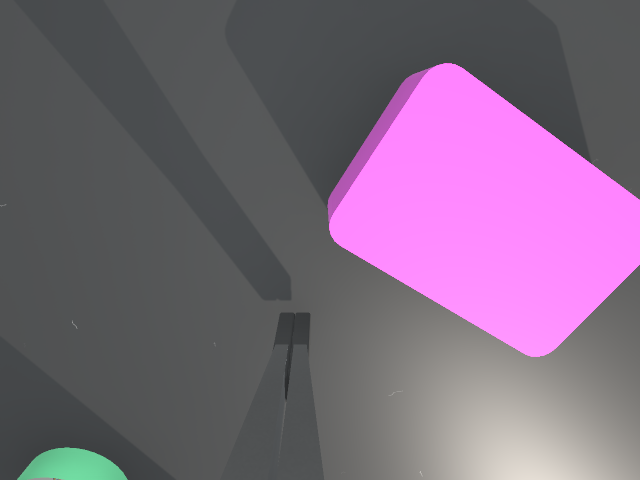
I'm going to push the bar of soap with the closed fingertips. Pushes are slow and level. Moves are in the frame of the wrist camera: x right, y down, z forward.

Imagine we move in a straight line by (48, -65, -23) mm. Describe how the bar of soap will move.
It slides, and turns clockwise by about 40° (seen from above).

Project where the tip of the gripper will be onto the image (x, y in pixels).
(436, 143)

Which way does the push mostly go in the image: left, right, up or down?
up

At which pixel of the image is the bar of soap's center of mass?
(479, 218)

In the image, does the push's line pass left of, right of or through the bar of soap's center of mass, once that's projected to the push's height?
Left of it

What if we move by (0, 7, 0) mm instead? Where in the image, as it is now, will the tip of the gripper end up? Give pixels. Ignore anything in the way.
(295, 341)

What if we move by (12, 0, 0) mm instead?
(324, 323)
